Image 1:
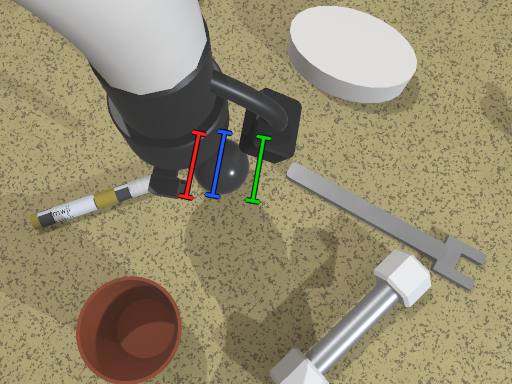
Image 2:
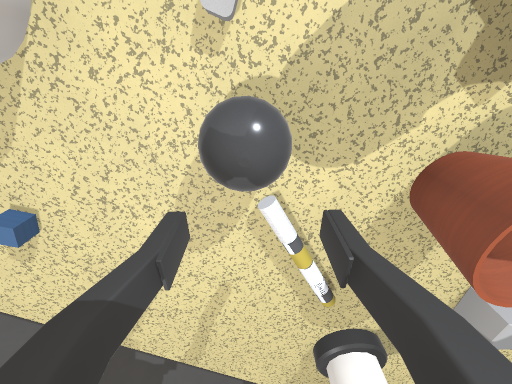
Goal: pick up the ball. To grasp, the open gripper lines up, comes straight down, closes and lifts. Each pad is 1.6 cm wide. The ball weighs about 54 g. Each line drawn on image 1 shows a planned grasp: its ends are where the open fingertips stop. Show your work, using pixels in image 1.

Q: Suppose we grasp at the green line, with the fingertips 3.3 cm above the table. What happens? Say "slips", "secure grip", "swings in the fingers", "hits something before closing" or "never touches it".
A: Open fingertips: (252, 200) and (263, 137)
Way in: clear.
Between the pads: nothing. They close 0.2 cm to the side of it.
Answer: never touches it
